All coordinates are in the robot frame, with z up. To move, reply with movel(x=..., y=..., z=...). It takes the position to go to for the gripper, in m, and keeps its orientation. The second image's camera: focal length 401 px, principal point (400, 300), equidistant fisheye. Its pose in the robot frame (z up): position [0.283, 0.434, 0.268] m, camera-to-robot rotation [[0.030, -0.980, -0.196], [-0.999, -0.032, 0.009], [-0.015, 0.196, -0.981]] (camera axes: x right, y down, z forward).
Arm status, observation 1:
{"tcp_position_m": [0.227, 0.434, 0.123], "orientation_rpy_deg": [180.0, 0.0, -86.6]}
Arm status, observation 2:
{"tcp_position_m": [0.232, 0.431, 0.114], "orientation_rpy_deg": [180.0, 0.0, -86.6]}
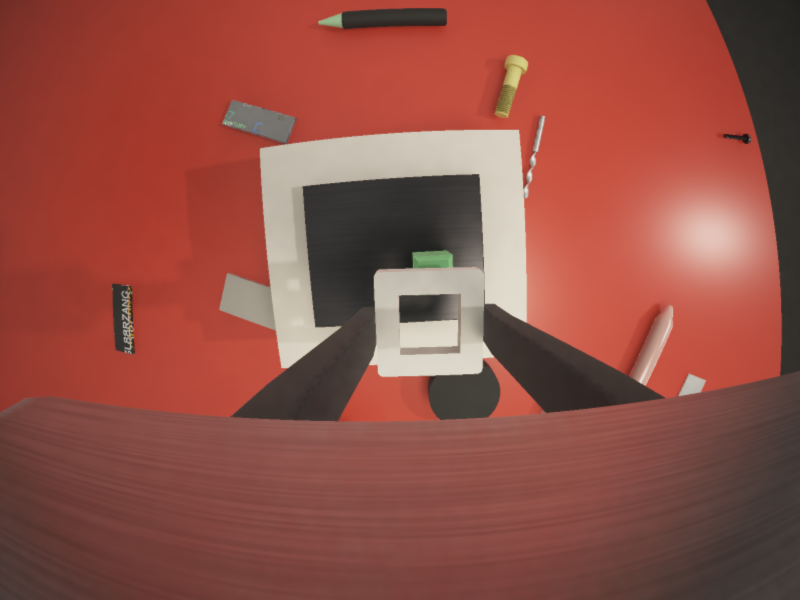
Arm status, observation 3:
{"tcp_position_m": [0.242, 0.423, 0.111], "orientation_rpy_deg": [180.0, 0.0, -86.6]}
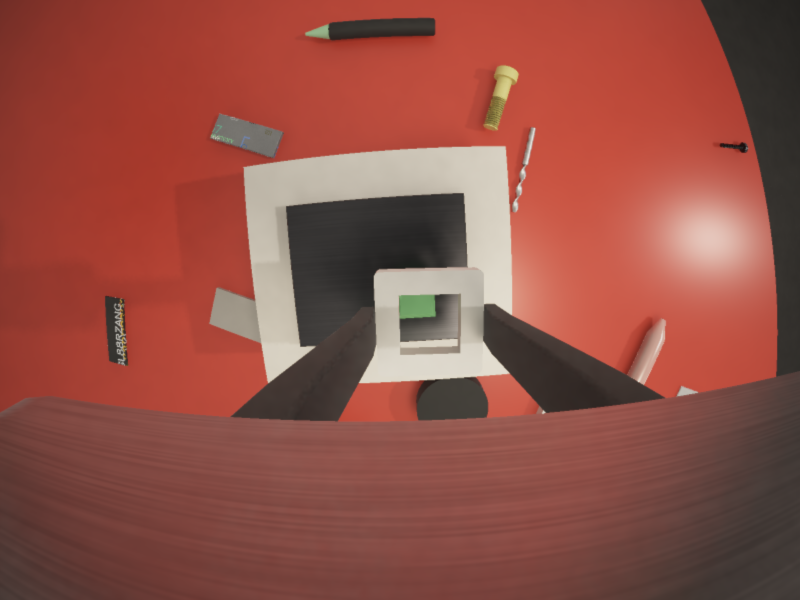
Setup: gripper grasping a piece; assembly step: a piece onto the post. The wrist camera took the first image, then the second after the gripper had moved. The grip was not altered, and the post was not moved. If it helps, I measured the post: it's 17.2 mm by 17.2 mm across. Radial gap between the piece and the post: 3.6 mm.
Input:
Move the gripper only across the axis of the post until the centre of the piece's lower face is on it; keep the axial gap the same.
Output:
movel(x=0.249, y=0.429, z=0.111)
